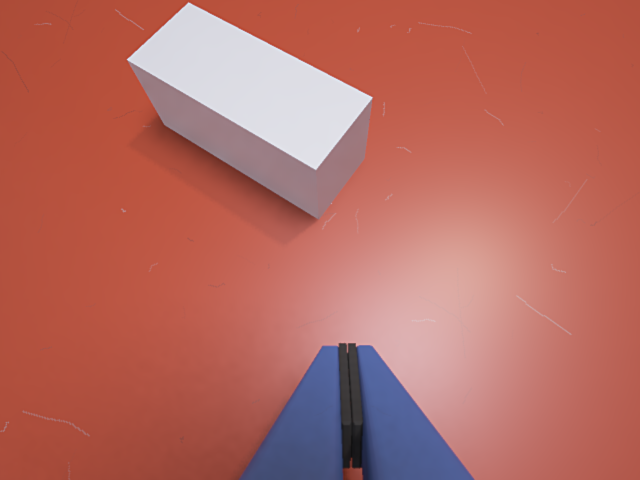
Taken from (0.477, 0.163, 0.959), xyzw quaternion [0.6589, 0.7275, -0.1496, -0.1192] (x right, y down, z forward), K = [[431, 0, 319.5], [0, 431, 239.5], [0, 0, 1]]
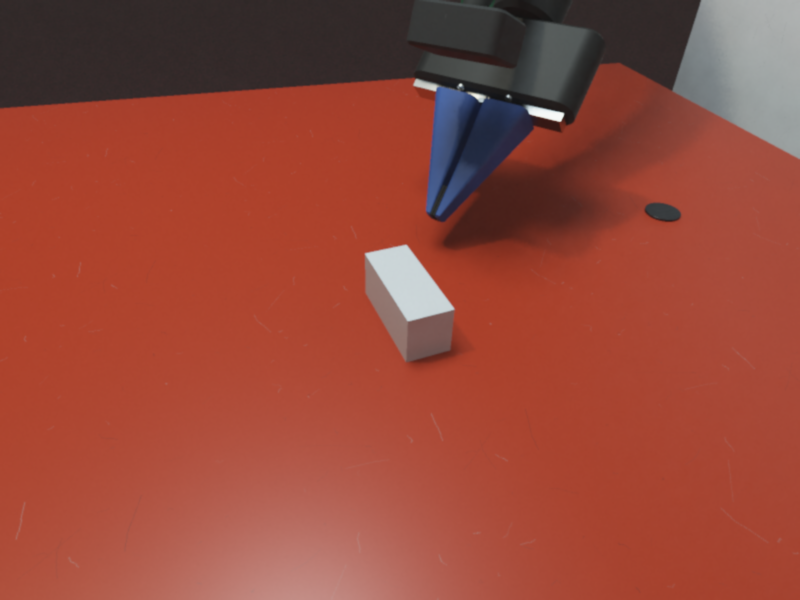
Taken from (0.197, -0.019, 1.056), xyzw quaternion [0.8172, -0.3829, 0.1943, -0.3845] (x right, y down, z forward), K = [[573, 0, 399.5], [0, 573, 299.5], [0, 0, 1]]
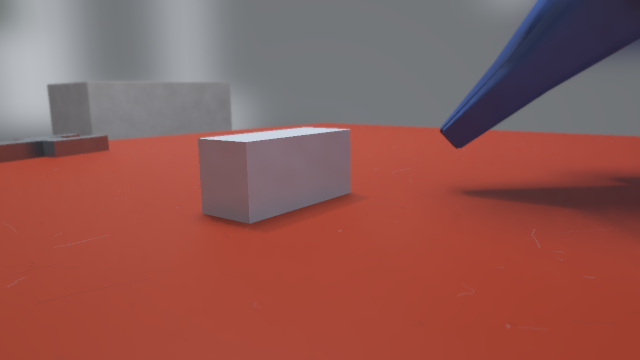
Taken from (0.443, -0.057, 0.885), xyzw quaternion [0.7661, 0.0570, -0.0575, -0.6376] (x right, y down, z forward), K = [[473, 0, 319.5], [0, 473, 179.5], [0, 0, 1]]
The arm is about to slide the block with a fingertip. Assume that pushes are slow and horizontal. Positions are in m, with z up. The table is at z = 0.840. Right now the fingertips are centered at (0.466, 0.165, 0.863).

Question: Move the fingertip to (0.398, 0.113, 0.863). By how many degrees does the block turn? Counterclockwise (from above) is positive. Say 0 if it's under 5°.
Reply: -11

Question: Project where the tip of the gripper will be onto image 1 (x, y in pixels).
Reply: (183, 94)
